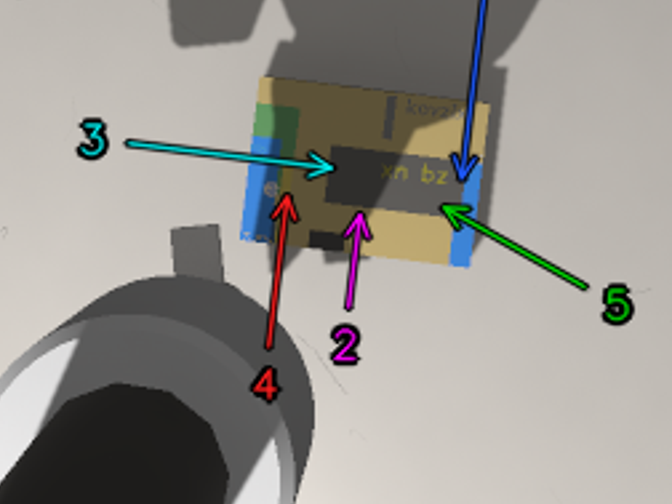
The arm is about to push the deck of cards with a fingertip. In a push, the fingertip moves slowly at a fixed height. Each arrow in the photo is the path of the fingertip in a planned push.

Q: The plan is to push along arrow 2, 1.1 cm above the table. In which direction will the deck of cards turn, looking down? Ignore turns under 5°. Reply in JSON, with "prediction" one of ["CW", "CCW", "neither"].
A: {"prediction": "neither"}

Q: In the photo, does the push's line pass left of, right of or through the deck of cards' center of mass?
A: Through it
